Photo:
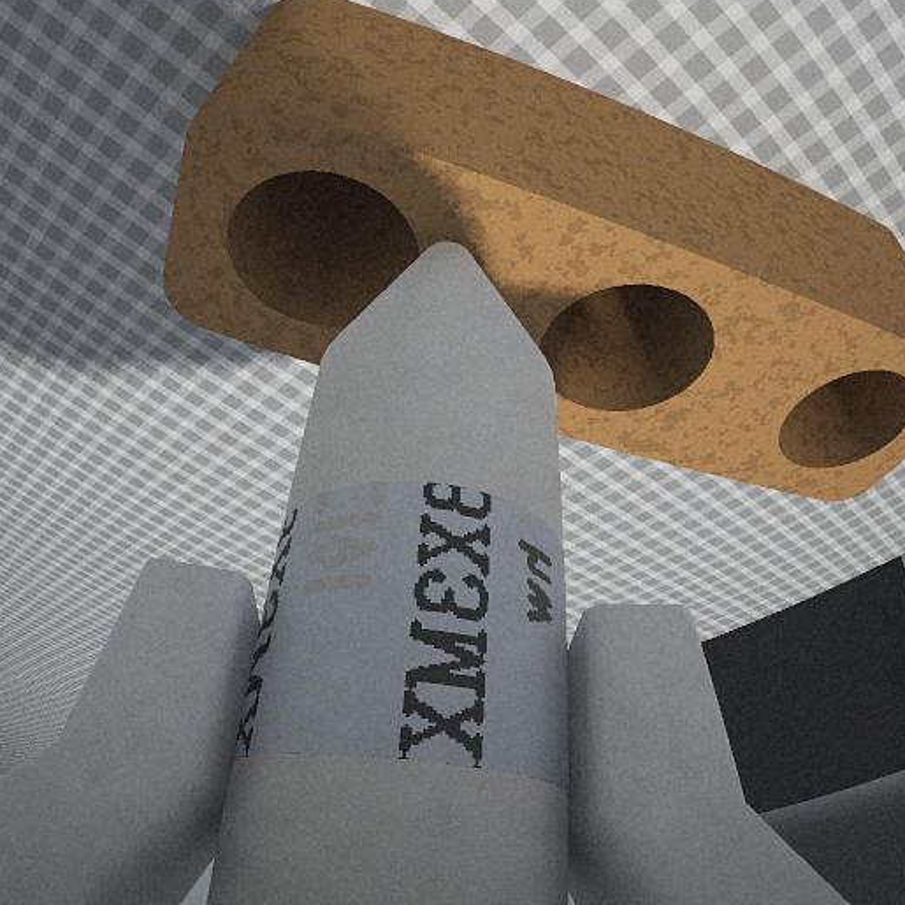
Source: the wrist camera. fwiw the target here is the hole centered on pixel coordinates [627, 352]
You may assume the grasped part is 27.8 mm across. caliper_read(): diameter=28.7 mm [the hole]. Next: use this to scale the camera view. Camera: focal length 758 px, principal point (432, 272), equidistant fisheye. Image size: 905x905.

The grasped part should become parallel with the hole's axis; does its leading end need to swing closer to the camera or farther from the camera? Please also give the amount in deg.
0.0°

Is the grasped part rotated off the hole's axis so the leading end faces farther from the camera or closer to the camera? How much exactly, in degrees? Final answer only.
0.0°

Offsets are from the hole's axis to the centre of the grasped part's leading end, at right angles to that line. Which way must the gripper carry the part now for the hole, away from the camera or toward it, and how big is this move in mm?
Away from the camera, 21.9 mm.

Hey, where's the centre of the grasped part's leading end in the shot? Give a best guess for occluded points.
(447, 261)

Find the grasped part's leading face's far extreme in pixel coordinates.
(450, 279)

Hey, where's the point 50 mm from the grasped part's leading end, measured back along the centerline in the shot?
(418, 585)

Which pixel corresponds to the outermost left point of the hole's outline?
(538, 358)

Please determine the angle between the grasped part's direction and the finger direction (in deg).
7.2°

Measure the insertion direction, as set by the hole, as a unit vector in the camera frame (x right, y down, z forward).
[0.07, -0.63, 0.77]

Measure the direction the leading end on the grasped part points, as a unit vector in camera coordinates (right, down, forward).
[0.07, -0.63, 0.77]

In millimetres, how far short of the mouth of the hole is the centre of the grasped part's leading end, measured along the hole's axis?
1.1 mm

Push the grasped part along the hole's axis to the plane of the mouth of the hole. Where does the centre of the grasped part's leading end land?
(447, 256)
